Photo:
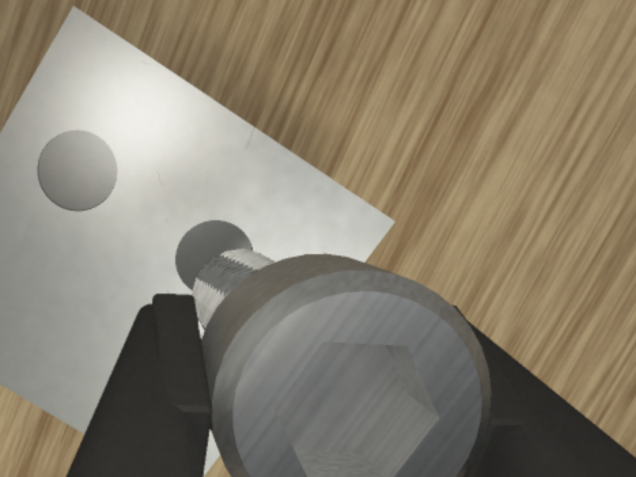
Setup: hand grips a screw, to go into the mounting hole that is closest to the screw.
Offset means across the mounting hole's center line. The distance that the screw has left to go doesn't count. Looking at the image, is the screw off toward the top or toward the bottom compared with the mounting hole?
It's off toward the top of the image.
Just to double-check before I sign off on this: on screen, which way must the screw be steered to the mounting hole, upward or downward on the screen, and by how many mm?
Downward, 1.3 mm
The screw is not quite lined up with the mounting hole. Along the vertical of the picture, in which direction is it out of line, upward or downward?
Upward
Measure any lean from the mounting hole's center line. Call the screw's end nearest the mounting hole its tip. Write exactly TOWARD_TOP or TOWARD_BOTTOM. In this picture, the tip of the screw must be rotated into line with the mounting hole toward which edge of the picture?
TOWARD_TOP
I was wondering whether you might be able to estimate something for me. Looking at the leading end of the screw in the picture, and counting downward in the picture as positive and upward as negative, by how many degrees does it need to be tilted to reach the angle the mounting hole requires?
-5°
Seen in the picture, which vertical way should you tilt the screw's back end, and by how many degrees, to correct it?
Down, 5°
